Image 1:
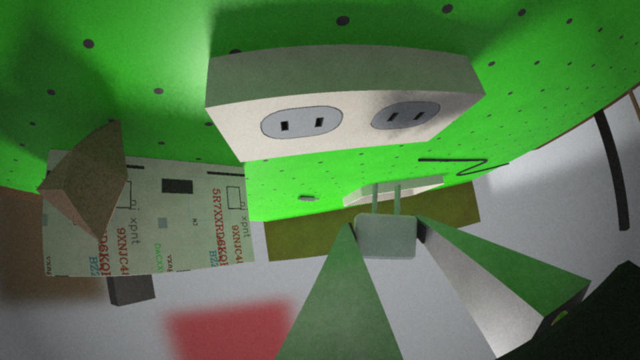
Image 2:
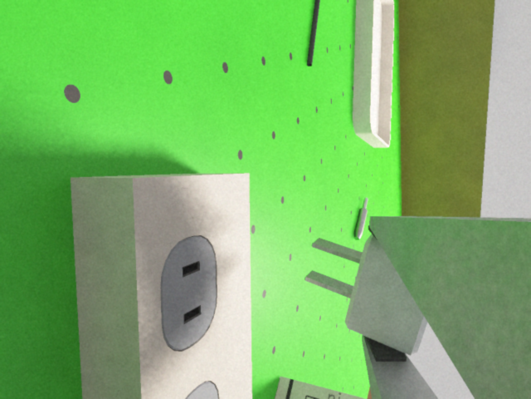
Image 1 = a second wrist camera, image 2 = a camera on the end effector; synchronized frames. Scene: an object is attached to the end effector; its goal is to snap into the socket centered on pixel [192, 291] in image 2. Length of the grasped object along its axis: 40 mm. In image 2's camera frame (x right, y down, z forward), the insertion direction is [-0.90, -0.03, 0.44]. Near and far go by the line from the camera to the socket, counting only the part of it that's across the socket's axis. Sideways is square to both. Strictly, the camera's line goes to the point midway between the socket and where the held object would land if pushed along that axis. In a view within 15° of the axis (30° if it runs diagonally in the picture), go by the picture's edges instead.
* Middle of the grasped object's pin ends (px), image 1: (386, 184)
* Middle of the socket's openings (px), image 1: (406, 116)
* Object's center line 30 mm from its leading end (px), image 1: (384, 240)
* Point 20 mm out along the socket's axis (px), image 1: (419, 162)
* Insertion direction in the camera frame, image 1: [-0.15, -0.96, 0.23]
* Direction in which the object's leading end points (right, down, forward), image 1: [0.09, -0.96, 0.25]
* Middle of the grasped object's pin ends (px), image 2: (311, 258)
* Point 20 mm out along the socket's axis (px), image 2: (257, 302)
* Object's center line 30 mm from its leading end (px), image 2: (399, 291)
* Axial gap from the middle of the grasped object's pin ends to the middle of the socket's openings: 20 mm
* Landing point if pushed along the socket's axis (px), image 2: (259, 253)
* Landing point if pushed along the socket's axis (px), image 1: (378, 150)
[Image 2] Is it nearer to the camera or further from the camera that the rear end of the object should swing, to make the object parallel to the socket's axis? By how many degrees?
Nearer, 4°
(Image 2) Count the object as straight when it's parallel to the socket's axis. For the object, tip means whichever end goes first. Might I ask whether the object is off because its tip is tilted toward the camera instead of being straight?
Yes
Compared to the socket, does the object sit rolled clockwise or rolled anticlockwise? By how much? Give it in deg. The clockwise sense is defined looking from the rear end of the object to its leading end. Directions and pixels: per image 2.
Anticlockwise, 7°
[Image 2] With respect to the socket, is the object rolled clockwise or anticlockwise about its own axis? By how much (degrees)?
Anticlockwise, 7°
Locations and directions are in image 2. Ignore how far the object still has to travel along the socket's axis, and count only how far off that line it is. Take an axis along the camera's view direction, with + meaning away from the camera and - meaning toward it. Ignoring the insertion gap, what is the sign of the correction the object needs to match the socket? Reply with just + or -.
-
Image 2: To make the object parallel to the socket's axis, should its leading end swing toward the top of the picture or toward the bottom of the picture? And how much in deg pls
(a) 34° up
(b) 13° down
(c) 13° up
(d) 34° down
b
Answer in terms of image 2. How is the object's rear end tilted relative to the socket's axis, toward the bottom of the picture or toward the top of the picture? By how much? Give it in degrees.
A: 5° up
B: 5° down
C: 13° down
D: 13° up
C
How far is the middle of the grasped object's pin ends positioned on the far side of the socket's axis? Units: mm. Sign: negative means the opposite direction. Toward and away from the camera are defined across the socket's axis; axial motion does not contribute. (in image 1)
37
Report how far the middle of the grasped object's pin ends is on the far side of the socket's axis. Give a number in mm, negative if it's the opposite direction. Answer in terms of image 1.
37
